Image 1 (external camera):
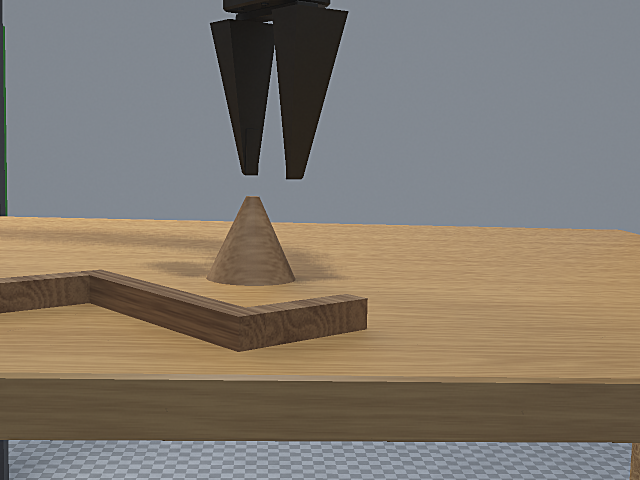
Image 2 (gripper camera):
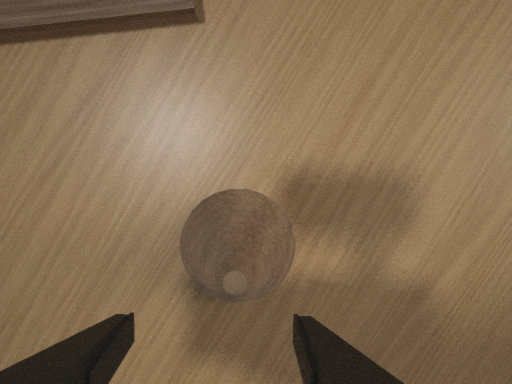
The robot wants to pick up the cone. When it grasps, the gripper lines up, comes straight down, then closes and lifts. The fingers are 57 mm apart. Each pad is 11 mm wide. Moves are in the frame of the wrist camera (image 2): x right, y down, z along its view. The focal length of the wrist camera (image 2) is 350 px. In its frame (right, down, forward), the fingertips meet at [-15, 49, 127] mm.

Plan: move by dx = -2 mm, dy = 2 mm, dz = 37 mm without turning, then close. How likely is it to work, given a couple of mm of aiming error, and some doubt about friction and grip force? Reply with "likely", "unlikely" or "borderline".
unlikely
